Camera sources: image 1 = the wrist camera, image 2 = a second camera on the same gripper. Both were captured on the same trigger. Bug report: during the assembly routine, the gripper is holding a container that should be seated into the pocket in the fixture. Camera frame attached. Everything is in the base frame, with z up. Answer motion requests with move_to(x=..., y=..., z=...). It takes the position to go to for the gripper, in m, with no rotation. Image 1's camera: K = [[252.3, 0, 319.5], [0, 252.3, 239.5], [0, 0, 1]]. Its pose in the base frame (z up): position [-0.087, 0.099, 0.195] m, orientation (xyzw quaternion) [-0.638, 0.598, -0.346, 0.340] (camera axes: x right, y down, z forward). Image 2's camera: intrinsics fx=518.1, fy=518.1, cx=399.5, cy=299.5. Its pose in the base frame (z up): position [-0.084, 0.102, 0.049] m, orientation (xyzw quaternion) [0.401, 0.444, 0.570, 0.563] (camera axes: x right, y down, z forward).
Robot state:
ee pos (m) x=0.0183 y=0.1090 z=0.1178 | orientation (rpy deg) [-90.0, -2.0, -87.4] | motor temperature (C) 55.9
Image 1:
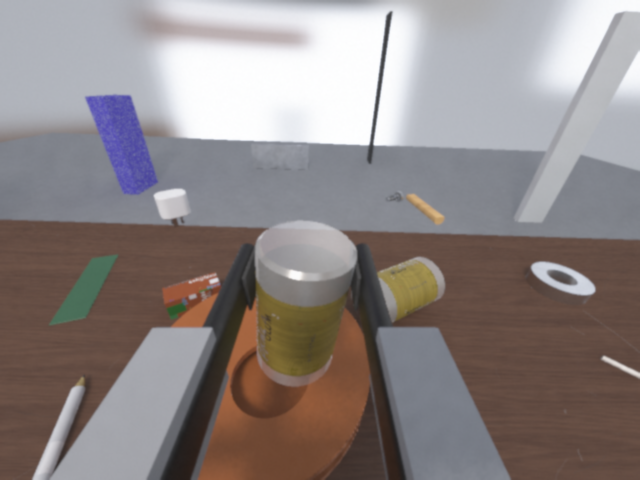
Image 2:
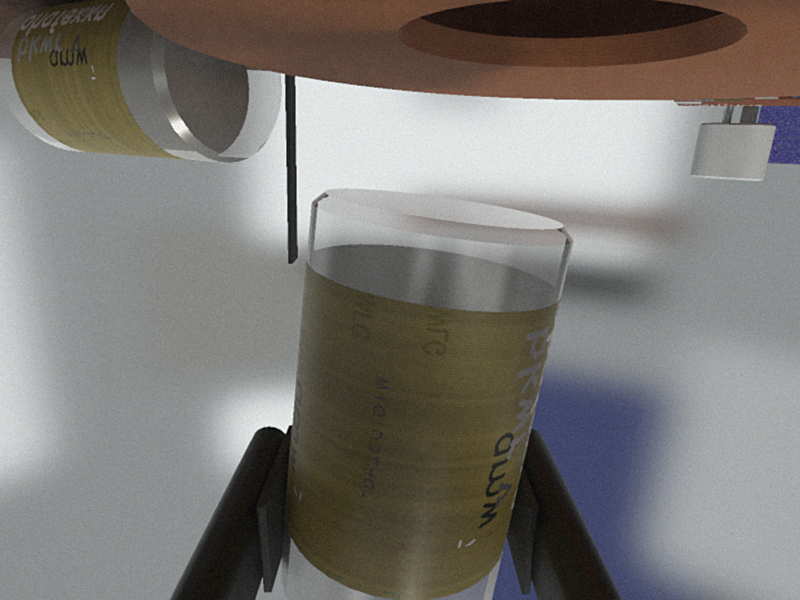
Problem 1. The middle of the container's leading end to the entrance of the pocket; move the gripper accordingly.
move_to(x=0.0172, y=0.1252, z=0.0916)
